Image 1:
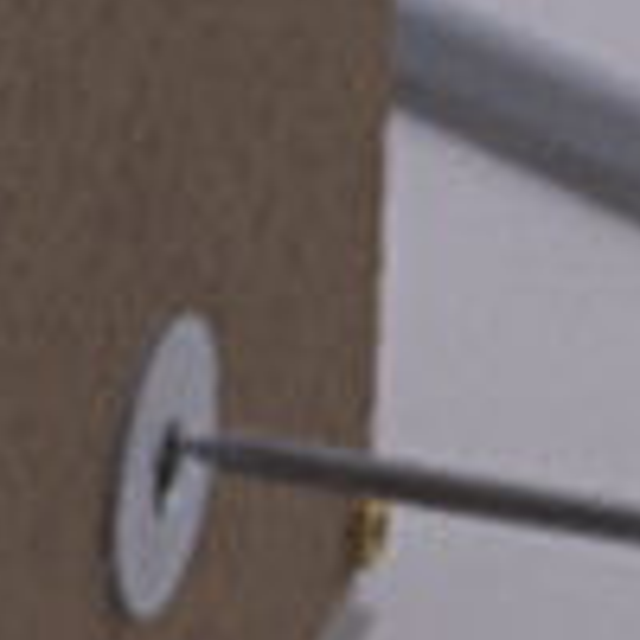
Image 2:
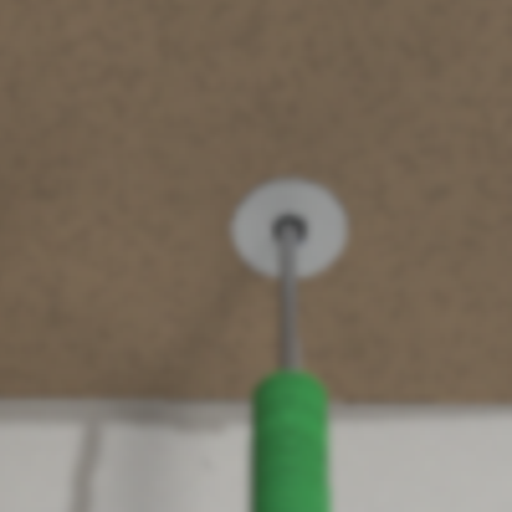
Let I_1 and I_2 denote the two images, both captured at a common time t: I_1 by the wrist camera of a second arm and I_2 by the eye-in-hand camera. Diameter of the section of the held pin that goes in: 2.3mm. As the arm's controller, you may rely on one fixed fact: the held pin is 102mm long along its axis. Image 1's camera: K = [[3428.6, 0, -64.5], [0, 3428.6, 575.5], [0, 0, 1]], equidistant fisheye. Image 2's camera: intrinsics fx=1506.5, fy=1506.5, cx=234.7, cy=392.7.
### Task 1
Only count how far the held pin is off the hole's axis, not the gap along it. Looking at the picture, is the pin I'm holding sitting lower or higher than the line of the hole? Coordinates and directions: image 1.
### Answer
higher
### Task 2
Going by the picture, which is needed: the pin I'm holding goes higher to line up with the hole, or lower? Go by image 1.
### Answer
lower
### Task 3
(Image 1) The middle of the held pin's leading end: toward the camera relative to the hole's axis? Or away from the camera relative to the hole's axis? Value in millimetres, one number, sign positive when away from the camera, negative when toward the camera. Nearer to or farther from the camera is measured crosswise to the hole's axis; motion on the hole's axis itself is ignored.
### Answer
-1
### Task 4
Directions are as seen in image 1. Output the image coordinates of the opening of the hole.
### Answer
[169, 467]
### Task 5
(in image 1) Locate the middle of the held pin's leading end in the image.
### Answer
[170, 443]
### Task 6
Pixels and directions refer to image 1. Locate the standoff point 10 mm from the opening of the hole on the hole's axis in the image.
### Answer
[354, 499]
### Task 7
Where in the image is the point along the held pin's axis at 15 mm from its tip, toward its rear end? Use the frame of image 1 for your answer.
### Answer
[452, 492]
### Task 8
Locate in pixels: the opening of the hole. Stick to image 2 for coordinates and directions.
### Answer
[289, 230]
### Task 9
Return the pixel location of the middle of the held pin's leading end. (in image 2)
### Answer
[288, 221]
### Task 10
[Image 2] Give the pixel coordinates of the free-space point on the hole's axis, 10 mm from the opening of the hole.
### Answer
[290, 270]
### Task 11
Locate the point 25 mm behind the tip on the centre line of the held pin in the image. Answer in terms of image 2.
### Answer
[288, 325]
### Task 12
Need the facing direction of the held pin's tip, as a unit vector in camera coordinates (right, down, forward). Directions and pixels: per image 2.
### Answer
[0.02, -0.61, 0.79]
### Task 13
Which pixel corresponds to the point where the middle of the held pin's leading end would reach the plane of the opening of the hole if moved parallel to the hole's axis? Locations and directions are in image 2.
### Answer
[288, 221]
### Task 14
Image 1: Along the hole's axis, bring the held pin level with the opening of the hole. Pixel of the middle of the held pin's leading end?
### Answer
[167, 443]
